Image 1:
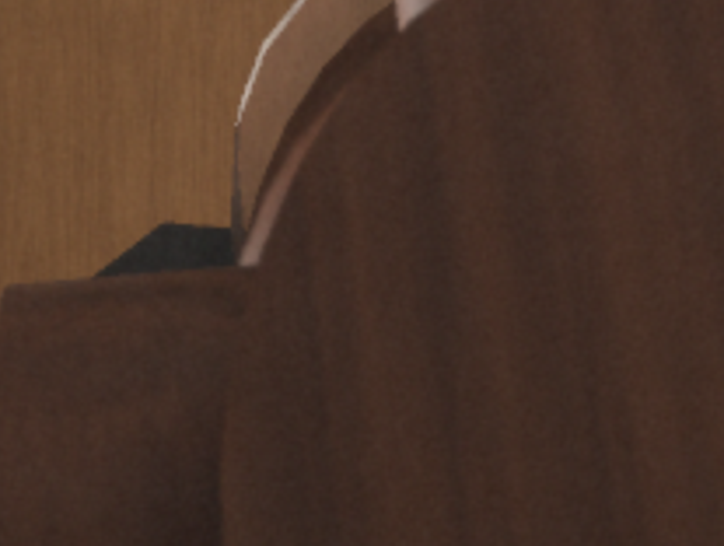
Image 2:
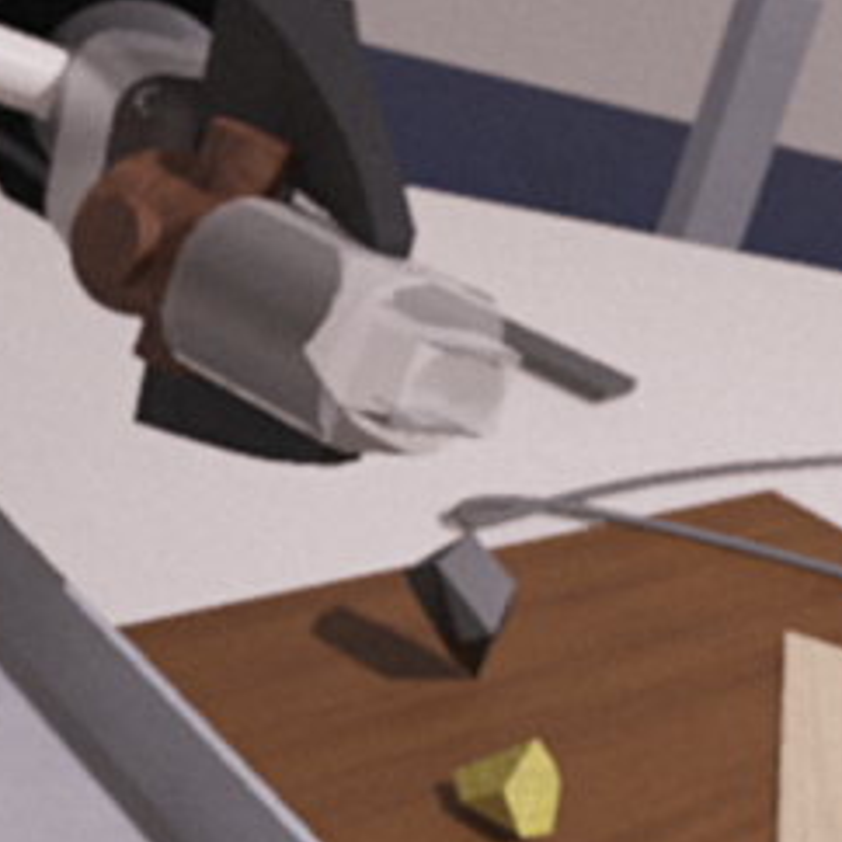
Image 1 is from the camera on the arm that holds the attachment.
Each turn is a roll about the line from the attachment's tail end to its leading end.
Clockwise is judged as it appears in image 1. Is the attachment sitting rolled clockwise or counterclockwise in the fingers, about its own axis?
Counterclockwise

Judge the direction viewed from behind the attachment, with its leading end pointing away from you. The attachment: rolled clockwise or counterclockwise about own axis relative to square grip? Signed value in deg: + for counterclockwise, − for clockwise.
+9
